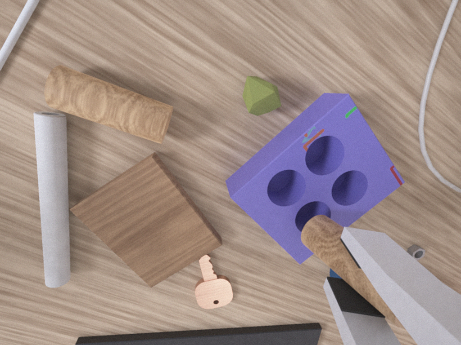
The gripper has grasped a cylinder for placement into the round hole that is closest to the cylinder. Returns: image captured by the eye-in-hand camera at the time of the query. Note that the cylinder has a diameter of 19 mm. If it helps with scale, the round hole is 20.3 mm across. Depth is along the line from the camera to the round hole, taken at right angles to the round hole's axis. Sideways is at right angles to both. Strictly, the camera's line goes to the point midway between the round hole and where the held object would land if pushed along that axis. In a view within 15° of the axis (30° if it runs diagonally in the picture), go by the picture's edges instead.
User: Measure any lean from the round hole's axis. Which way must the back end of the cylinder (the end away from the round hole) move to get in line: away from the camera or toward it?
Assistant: Toward it
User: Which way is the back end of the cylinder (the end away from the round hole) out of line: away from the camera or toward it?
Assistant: Away from the camera
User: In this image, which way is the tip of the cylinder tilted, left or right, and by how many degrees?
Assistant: Left, 11 degrees
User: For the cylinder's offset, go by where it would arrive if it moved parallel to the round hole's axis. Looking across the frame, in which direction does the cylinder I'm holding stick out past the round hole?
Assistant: To the left.
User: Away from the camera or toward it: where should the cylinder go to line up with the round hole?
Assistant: Toward it
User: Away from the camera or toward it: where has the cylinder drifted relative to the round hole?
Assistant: Away from it
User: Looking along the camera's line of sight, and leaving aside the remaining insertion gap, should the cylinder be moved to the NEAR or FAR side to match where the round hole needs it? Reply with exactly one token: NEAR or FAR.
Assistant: NEAR
